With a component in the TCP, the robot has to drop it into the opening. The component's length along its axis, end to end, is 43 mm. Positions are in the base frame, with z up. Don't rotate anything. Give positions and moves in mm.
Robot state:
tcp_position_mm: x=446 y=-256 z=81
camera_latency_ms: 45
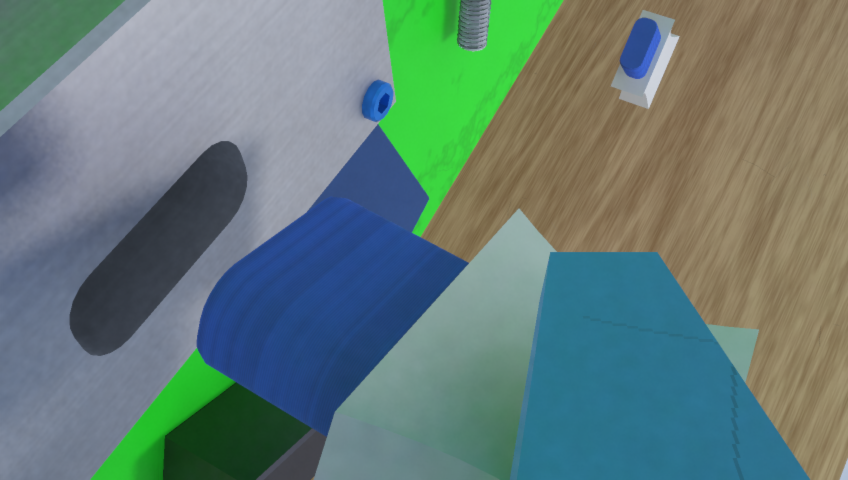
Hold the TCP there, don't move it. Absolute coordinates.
x=446 y=-256 z=81
